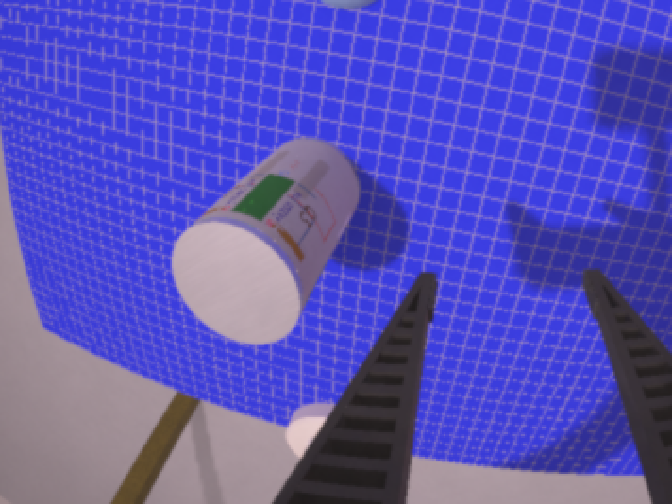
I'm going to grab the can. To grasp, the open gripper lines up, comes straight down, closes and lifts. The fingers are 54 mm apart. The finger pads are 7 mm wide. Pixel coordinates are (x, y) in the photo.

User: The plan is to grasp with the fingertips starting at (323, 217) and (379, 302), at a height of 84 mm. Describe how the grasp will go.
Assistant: The fingers miss it, and close on air.
